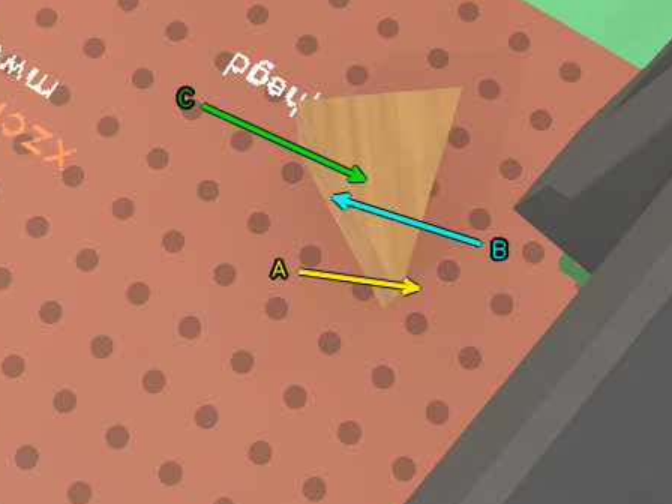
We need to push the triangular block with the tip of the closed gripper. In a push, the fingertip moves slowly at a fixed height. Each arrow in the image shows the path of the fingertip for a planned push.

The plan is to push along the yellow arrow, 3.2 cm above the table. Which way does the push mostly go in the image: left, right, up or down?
right

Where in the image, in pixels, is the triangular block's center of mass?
(378, 180)

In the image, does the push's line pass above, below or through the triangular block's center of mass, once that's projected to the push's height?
Below it

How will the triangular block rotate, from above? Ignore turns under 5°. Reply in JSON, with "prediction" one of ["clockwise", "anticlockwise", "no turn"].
{"prediction": "anticlockwise"}
